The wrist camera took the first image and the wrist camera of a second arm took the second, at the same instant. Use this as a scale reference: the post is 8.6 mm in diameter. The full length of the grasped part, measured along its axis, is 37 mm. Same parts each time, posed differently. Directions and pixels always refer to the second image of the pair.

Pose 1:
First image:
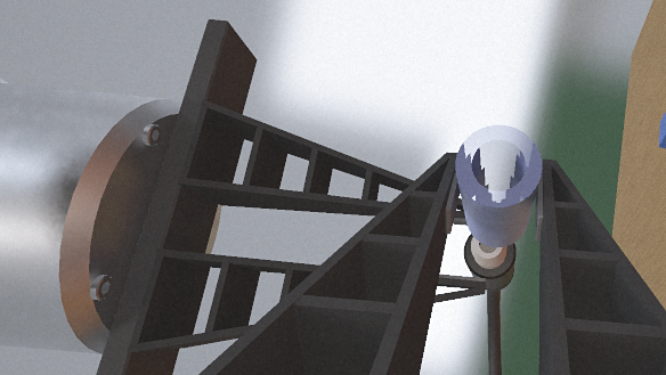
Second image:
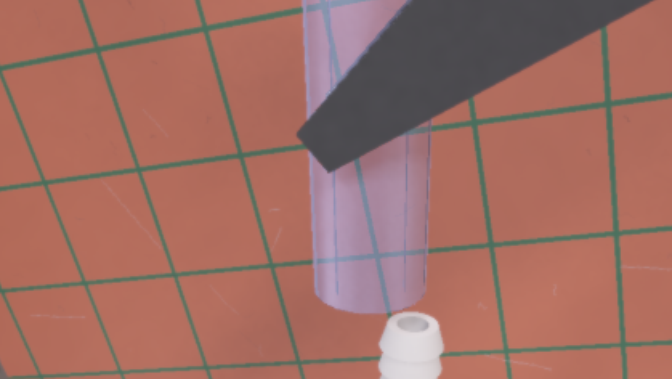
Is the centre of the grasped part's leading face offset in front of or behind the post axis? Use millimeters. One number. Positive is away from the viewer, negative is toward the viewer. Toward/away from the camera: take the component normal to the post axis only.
2.1

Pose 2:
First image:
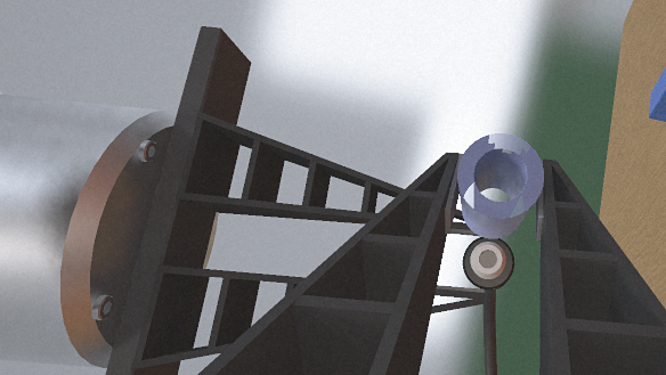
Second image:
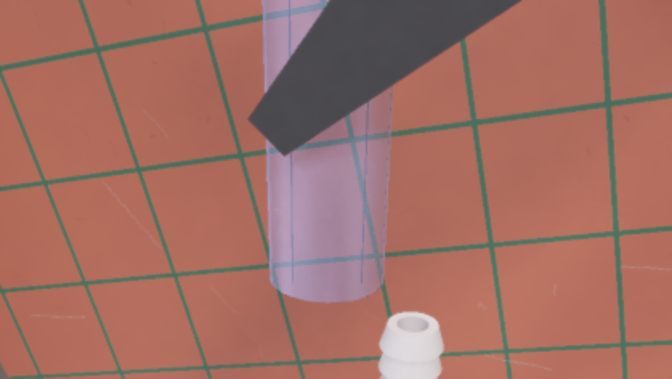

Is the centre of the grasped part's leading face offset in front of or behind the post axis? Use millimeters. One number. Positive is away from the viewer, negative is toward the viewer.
1.4

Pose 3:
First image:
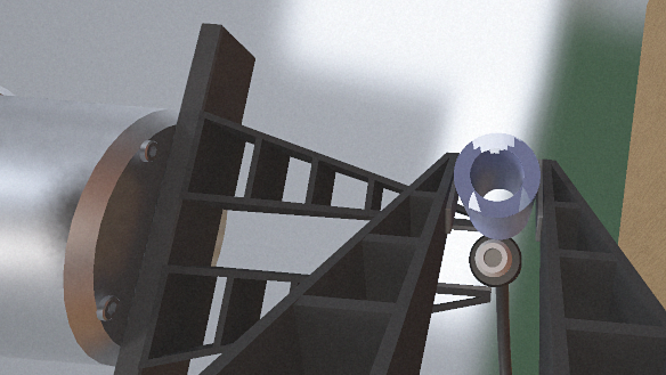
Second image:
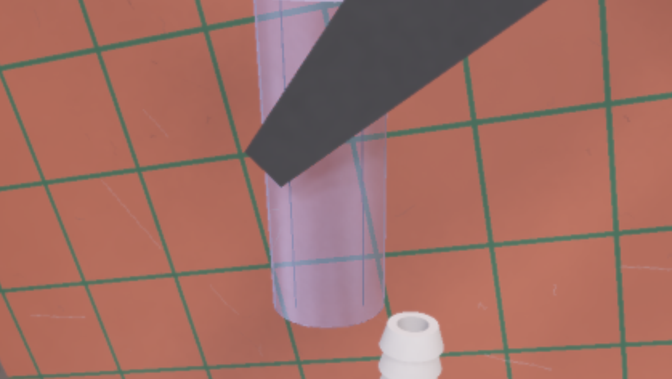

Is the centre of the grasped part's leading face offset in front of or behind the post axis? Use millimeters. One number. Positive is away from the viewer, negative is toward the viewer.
1.9

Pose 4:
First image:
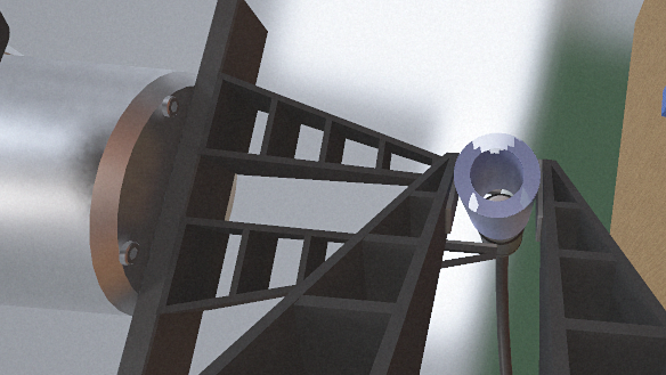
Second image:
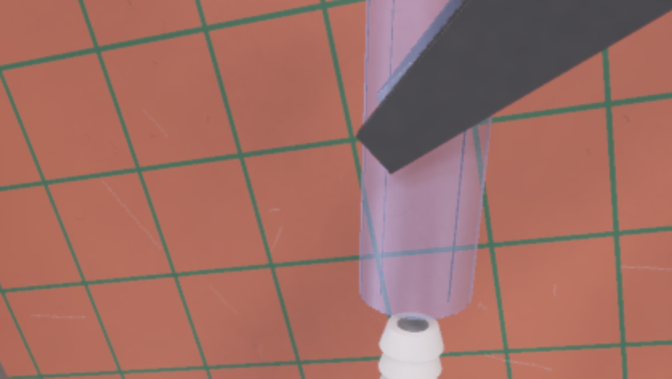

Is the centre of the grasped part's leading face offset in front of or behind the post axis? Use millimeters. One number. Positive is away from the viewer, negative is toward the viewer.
0.0
